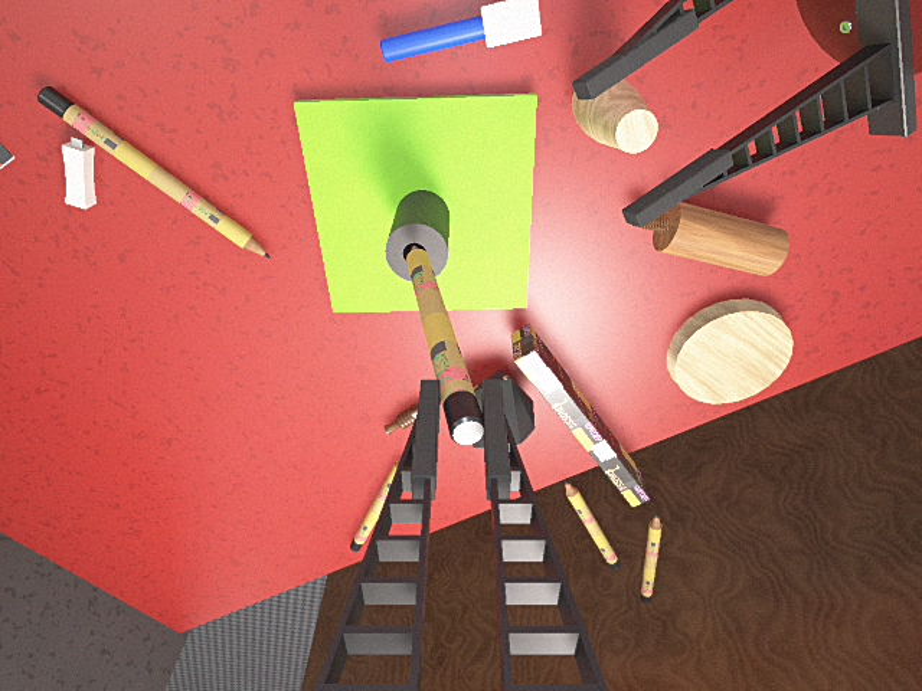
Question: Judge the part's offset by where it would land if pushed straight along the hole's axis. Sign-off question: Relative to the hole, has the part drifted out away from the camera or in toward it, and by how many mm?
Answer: In toward the camera, 5 mm
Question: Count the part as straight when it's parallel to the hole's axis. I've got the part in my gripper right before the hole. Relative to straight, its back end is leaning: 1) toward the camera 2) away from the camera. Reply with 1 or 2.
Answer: 1
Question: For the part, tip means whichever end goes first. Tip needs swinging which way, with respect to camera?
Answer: Toward the camera.
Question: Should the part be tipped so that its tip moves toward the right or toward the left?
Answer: Its tip should move toward the right.
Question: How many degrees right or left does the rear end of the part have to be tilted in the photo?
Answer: 10.4° left.
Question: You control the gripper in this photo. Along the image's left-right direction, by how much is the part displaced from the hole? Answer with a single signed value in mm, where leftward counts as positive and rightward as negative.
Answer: +1 mm
